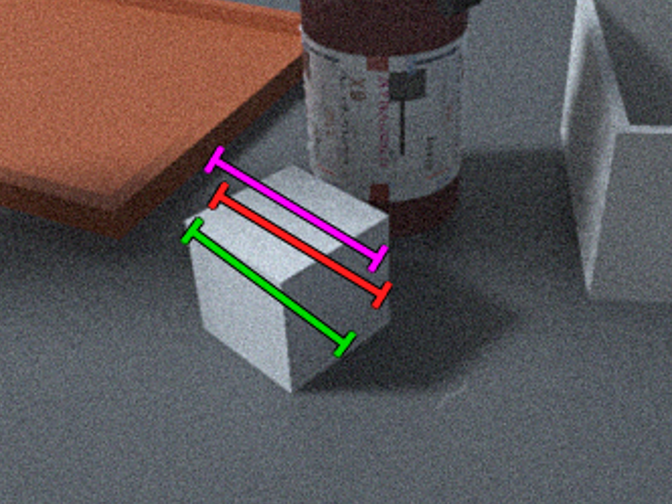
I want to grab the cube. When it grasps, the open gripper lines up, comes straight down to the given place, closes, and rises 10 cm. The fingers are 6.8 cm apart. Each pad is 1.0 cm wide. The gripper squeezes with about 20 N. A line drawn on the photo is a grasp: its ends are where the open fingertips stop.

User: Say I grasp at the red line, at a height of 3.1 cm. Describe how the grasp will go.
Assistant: It's held firmly, and lifts cleanly.
